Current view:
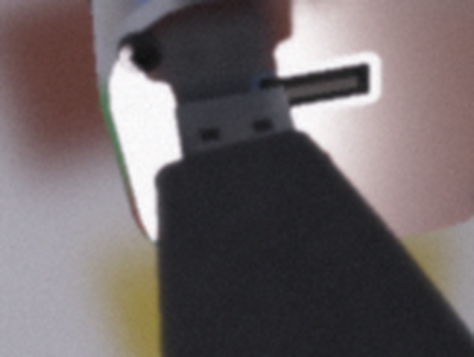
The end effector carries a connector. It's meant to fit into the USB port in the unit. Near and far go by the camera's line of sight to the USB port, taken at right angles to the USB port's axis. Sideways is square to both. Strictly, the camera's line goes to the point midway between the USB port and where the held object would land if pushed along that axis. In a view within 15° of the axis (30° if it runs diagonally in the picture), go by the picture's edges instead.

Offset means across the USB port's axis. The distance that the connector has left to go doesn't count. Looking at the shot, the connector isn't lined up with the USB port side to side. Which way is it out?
Left

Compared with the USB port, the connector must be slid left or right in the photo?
Right
